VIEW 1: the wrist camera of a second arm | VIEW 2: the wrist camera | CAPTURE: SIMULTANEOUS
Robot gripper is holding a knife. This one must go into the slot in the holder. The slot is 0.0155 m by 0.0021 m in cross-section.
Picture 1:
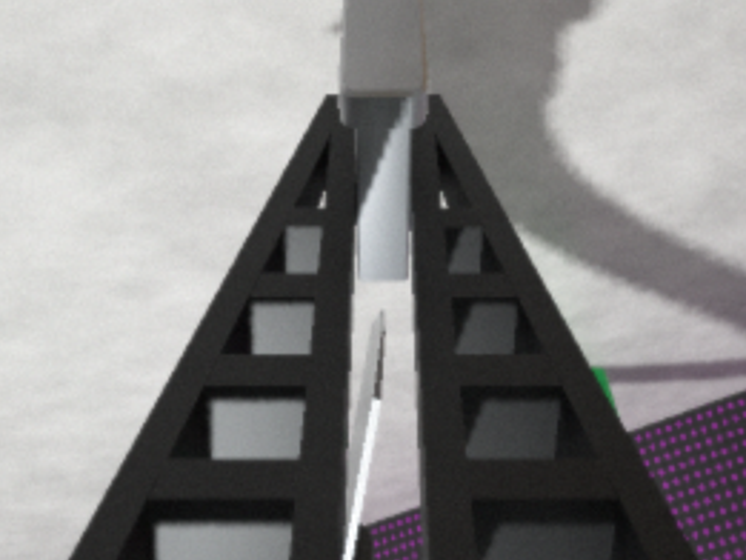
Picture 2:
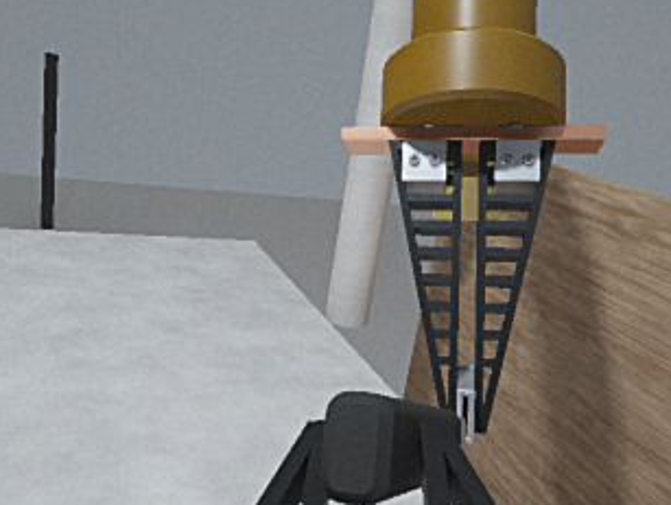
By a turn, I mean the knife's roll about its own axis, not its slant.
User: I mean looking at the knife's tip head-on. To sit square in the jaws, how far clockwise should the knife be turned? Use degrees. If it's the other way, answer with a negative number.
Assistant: 4.4

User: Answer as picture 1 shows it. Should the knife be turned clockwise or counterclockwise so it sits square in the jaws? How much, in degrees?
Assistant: clockwise, 4.4 degrees

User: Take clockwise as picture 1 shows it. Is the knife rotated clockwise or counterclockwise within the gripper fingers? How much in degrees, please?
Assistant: counterclockwise, 4.4 degrees
